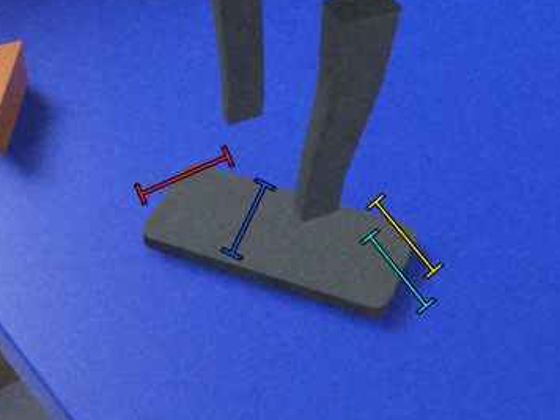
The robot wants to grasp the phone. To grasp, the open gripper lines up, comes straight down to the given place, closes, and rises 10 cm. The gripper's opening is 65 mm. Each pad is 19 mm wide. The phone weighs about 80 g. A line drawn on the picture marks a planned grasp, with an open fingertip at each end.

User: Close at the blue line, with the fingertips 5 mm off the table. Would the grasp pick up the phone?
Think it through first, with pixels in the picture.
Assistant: Open fingertips: [231, 253] and [265, 184]
Way in: a finger hits the phone at [241, 263].
Answer: No
